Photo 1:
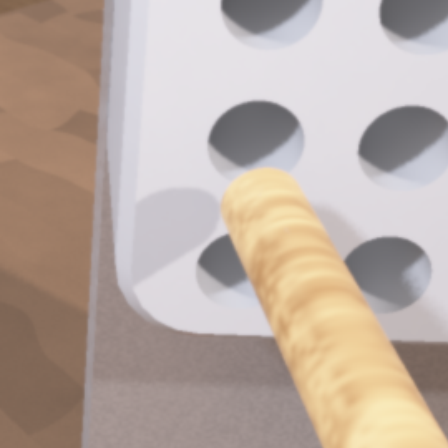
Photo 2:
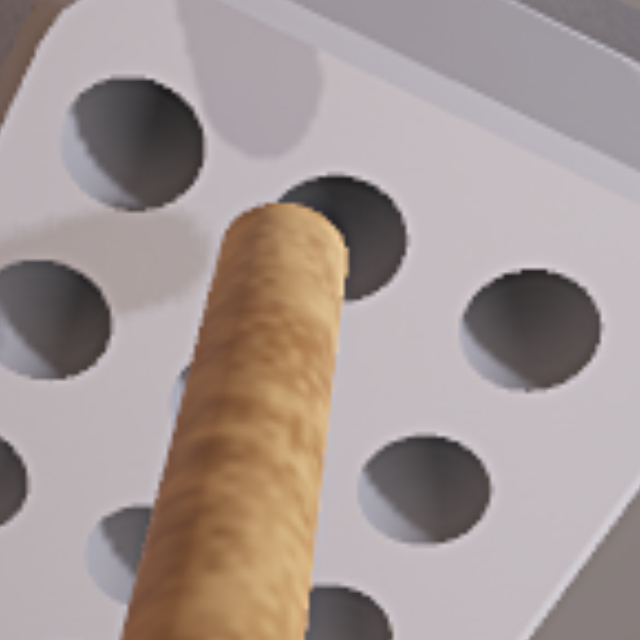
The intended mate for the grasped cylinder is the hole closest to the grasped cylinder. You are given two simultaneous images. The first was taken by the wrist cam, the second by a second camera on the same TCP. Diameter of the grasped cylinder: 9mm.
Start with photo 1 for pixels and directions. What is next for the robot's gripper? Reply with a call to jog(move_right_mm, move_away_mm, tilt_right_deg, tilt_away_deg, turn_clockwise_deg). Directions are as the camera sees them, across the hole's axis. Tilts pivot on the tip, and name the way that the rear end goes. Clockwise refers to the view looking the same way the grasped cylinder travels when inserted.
jog(1.5, -3.8, -6, -3, 0)
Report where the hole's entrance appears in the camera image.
[255, 143]
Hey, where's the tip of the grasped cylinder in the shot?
[258, 198]
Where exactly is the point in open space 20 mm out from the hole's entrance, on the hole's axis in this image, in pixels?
[287, 241]
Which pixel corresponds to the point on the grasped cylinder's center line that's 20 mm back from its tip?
[316, 311]
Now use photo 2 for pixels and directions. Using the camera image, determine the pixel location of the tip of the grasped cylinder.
[284, 248]
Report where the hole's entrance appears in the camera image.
[335, 240]
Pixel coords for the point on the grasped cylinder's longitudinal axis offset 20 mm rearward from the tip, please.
[250, 433]
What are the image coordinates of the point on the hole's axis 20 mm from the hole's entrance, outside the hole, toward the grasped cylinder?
[334, 388]
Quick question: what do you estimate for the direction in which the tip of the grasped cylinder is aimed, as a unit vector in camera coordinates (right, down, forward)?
[0.11, -0.46, 0.88]
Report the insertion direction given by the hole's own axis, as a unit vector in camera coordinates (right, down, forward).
[0.04, -0.38, 0.92]
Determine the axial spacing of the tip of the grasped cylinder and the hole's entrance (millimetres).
5.0
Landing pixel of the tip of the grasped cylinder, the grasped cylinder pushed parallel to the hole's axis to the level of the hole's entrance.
[287, 217]
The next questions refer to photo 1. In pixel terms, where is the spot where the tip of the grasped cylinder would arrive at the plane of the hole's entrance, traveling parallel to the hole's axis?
[251, 175]
